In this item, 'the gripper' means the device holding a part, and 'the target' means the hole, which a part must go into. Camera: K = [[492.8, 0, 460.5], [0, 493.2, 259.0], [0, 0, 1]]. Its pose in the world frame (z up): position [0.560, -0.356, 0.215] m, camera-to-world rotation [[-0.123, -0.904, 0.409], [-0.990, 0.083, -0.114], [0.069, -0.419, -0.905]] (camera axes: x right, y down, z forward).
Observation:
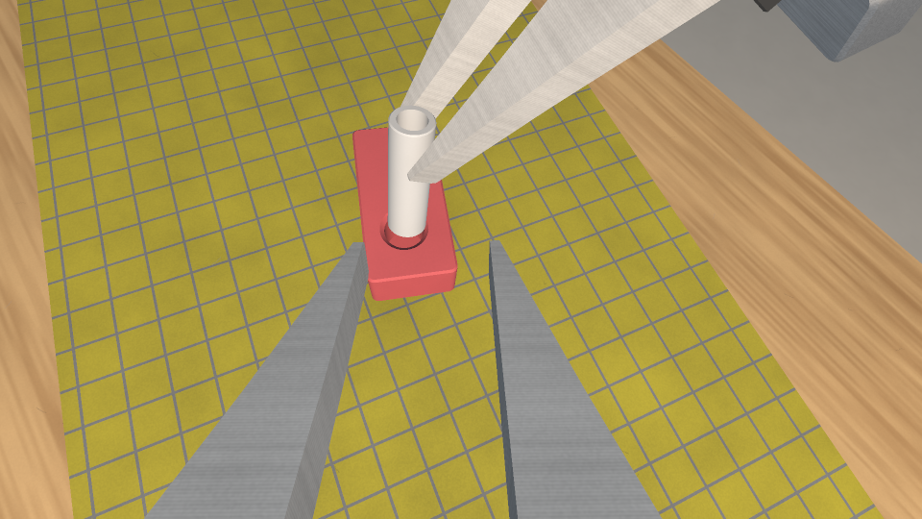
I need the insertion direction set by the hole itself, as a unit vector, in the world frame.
[0.00, 0.00, -1.00]

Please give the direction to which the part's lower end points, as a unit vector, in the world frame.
[-0.17, 0.08, -0.98]

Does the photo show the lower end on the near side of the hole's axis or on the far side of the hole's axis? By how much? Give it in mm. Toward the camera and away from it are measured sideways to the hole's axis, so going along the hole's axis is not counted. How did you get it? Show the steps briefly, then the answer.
Lower end at (406, 222), hole at (404, 228)
Gap along the axis ≈ 4.5 mm
Pushed straight in, it lands at (407, 227)
Its miss has a component of 0.8 px to the far side
Scale that way ≈ 2.0 px/mm
Offset = 0.8 / 2.0 = 0.4 mm
Final answer: far side, 0.4 mm

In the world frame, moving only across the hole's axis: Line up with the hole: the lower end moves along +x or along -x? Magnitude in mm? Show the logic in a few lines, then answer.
Move right ≈ -1.3 mm, along [-0.02, -1.00, 0.00]
Move to the far side ≈ -0.4 mm, along [1.00, -0.02, 0.00]
x: -1.3 × -0.02 + -0.4 × 1.0 = -0.4 mm
Final answer: -x, 0.4 mm

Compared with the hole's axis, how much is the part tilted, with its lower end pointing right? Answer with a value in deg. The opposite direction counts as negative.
-4

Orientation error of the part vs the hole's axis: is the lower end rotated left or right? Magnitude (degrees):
left, 4°

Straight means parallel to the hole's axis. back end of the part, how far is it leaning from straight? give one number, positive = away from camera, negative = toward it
+10°

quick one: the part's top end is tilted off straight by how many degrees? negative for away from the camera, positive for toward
-10°
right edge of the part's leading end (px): (425, 221)
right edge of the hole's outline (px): (424, 226)
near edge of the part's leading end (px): (408, 237)
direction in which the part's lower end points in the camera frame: [-0.12, 0.57, 0.81]
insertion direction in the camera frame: [-0.07, 0.42, 0.91]
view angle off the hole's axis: 28°
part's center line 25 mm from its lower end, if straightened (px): (404, 190)
